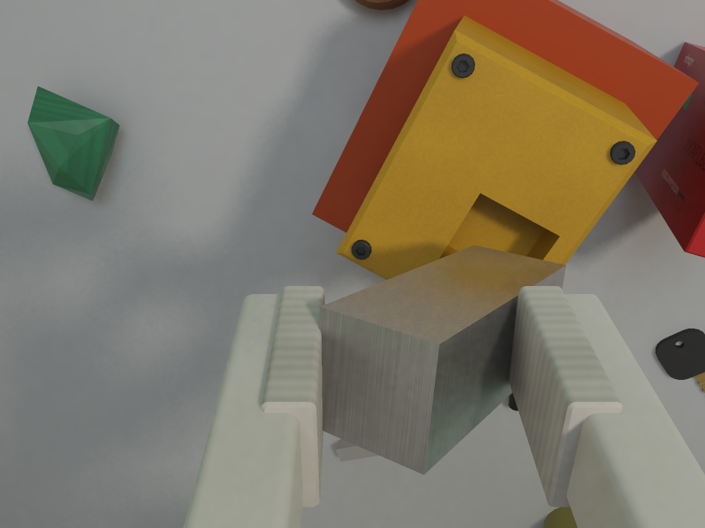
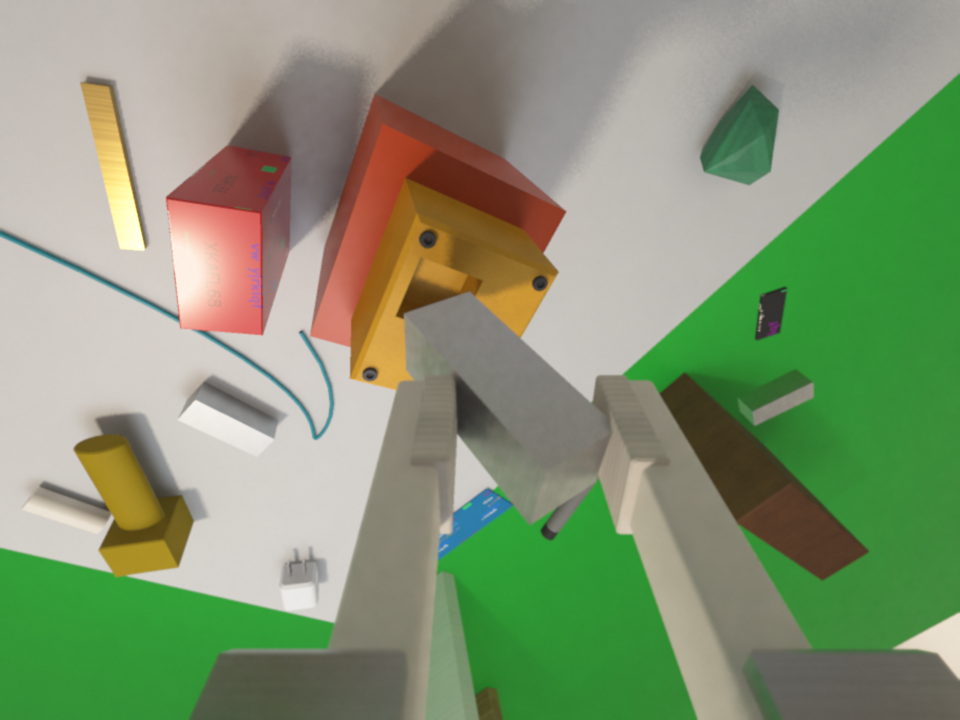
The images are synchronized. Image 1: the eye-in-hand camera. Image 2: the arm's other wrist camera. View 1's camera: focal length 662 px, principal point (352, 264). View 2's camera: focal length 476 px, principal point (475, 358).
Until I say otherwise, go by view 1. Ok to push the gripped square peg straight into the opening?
No. Tilt the gripped square peg's rear end 22° right and 13° away from the camera, pivoting on its tip. Turn it 26° clockwise, as seen from its rear end. Shift the gripped square peg 4 mm left and 2 mm towards the camera. Then push it straight in.
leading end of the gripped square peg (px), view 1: (511, 300)
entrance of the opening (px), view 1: (496, 250)
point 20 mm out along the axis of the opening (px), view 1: (495, 285)
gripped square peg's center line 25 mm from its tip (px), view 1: (462, 330)
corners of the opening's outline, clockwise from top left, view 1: (480, 193), (560, 236), (510, 304), (435, 264)
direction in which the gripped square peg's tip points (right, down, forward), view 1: [0.57, -0.19, 0.80]
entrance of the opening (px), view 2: (439, 298)
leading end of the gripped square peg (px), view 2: (437, 331)
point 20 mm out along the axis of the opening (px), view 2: (448, 329)
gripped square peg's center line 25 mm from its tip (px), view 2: (488, 386)
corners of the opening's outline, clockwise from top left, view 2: (420, 257), (483, 280), (455, 335), (395, 316)
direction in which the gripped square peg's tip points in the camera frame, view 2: [-0.57, -0.59, 0.58]
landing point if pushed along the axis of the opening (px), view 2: (427, 295)
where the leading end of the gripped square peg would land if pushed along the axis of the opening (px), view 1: (510, 257)
